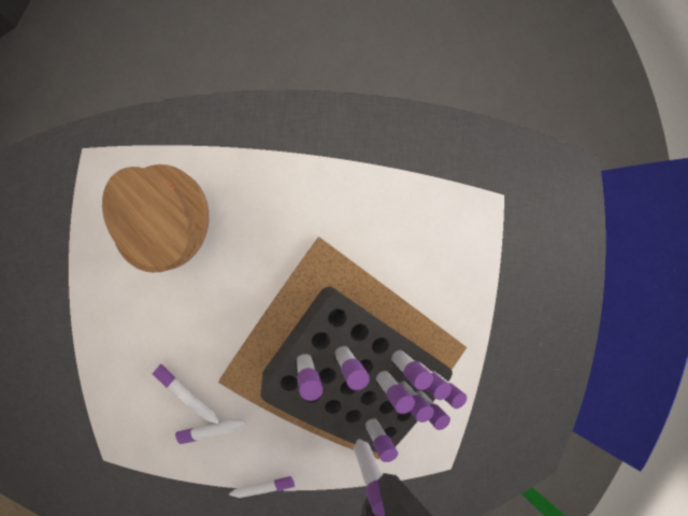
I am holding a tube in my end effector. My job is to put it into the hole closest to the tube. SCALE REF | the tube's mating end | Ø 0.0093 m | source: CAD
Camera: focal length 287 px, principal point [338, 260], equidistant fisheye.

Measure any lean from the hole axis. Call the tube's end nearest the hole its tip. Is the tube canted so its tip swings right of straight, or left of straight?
Right
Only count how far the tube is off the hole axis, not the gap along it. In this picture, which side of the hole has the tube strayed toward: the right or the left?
It has strayed toward the left.
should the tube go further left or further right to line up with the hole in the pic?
further right
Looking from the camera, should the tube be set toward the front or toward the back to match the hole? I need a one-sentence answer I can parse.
It should be set toward the front.
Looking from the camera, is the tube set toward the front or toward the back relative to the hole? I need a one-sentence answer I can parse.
It is set toward the back.
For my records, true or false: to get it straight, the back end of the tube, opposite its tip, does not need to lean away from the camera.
False
